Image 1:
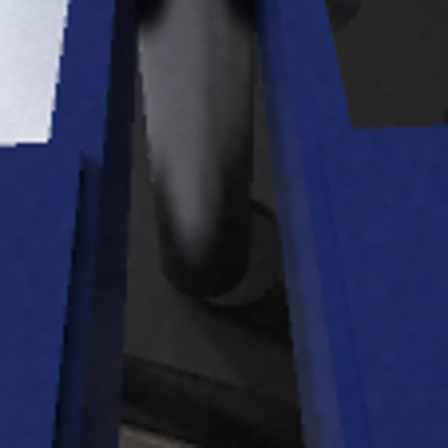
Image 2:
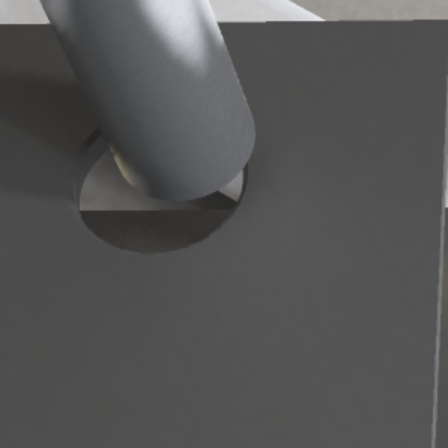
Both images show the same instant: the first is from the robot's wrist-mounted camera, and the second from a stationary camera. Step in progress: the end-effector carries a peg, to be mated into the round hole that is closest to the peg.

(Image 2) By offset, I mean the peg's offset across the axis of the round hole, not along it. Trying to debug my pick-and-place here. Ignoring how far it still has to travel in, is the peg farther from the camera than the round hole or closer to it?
Farther

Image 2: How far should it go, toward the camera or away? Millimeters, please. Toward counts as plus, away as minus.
+1 mm

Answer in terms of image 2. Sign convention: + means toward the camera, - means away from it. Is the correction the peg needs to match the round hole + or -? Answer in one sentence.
The correction is +.

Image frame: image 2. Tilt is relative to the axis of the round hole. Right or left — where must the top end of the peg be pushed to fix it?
It must be pushed to the right.

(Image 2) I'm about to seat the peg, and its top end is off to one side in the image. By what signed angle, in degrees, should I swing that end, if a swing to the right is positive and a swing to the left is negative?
4°

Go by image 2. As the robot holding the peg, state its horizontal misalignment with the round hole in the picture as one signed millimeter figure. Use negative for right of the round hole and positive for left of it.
-3 mm

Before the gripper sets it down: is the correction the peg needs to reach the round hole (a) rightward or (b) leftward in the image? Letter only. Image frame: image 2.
b

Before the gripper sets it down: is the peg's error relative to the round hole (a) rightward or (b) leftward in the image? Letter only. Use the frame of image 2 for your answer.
a
